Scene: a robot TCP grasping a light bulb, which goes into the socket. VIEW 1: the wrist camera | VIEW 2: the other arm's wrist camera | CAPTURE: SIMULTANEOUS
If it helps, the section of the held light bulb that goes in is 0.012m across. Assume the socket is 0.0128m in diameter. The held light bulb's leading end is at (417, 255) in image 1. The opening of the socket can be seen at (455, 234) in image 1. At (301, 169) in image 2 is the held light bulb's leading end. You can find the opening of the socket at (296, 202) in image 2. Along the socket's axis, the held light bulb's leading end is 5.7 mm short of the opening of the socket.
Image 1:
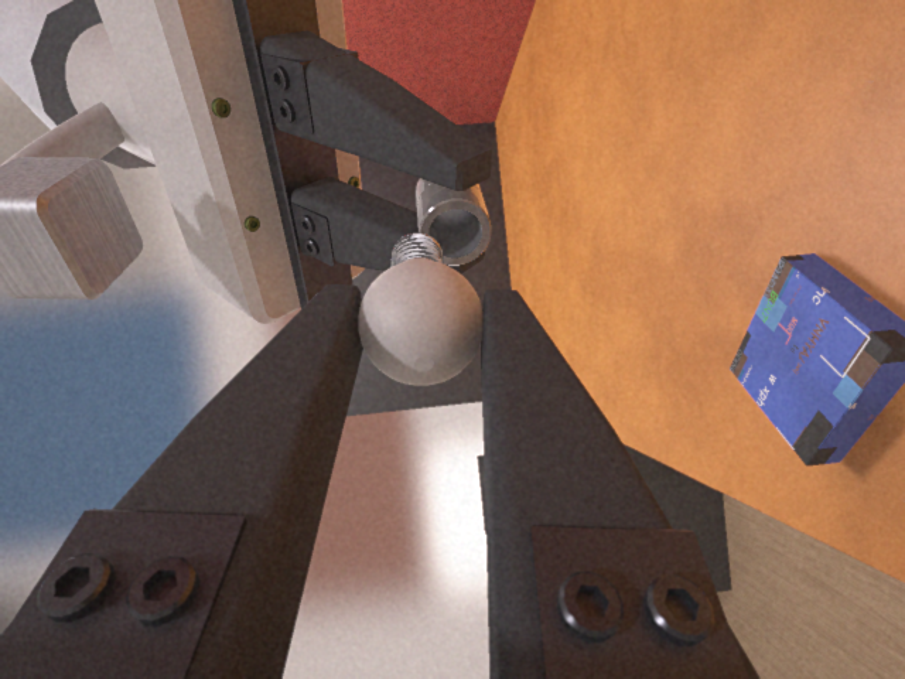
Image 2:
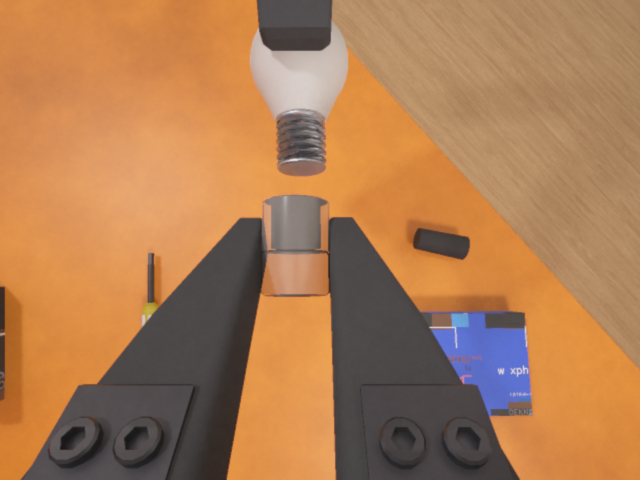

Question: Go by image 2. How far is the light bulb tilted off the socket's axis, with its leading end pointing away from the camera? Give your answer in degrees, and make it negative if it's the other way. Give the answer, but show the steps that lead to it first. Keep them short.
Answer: Leading end at (301, 169)
20 mm back along its center line: (300, 88)
If it were straight, that would be at (301, 88)
The difference has a component of 0.1 px away from the camera
At about 2.27 px/mm, that's 0.1 / 2.27 = 0.0 mm
Its back end leans asin(0.0 / 20) = 0° that way
Answer: 0
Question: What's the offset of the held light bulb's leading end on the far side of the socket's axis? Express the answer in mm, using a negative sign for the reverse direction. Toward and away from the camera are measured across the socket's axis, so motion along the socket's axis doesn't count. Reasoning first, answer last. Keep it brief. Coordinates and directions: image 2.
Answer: Image 2: leading end at (301, 169), socket at (296, 202)
Image 1: leading end at (417, 255), socket at (455, 234)
Let g be the gap along the axis, d the offset away from image 2's camera, and s the offset to the right in image 2
s ≈ 1.4 mm
In image 2 it looks 7.6 mm out along the axis: 0.98 g - 0.22 d = 7.6
In image 1 it looks -9.6 mm across the axis (right is positive): 0.99 d - 0.13 s = -9.6
Solving: g = 5.6 mm, d = -9.5 mm
Answer: -9.5
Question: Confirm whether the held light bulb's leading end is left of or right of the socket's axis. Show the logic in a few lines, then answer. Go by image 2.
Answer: Leading end at (301, 169), socket at (296, 202)
Gap along the axis ≈ 5.7 mm
Pushed straight in, it lands at (301, 193)
Its miss has a component of 5.7 px right
Scale that way ≈ 4.06 px/mm
Offset = 5.7 / 4.06 = 1.4 mm
Answer: right
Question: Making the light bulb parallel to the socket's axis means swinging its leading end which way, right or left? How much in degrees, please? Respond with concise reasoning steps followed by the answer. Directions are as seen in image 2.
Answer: Leading end at (301, 169)
20 mm back along its center line: (300, 88)
If it were straight, that would be at (301, 88)
The difference has a component of 1.8 px left
At about 4.16 px/mm, that's 1.8 / 4.16 = 0.4 mm
Its back end leans asin(0.4 / 20) = 1° that way, so its leading end points right
Answer: 1° left
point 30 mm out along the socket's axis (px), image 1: (469, 309)
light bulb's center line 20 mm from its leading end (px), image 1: (420, 304)
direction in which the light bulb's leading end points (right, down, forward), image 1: [-0.08, -0.63, 0.77]
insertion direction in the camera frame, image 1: [-0.08, -0.65, 0.75]
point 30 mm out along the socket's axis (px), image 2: (296, 92)
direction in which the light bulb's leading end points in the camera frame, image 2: [0.03, 1.00, -0.10]
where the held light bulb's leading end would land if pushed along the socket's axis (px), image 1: (416, 243)
